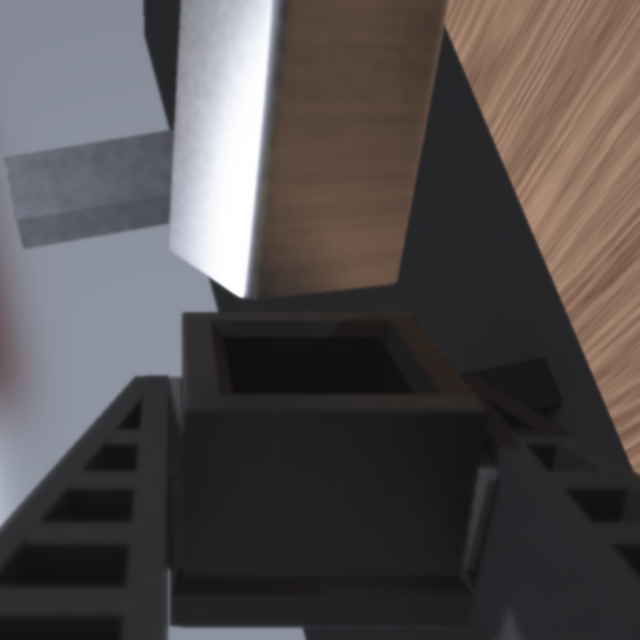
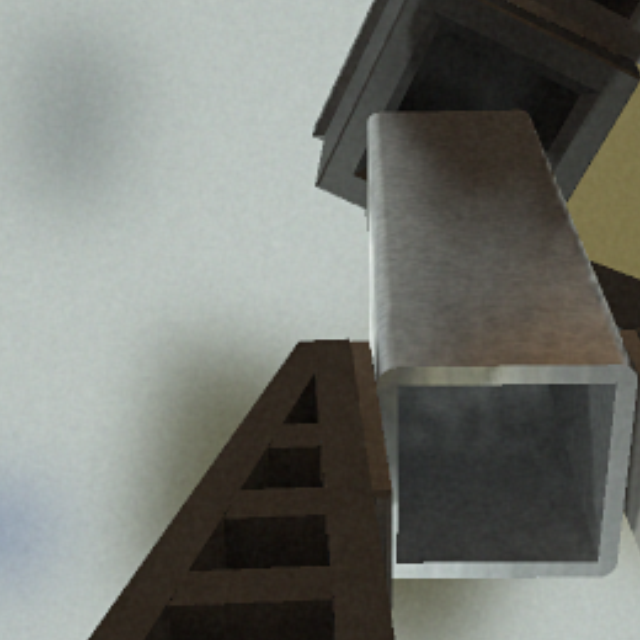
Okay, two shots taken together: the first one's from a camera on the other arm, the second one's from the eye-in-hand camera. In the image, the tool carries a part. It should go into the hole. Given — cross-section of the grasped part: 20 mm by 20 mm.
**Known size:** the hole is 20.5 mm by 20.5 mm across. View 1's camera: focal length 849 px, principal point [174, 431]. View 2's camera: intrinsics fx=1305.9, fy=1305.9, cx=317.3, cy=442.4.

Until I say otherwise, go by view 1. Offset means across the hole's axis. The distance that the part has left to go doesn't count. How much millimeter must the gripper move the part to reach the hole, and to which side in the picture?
5 mm to the right
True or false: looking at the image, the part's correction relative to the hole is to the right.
True
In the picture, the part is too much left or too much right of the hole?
Too much left
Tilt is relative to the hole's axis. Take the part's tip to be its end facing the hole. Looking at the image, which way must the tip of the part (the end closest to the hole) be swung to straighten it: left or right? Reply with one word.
right
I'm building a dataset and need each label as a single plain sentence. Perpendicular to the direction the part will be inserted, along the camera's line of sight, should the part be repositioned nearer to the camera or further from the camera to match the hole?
It should be repositioned nearer to the camera.
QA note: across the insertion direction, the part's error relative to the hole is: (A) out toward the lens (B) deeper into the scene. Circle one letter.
B
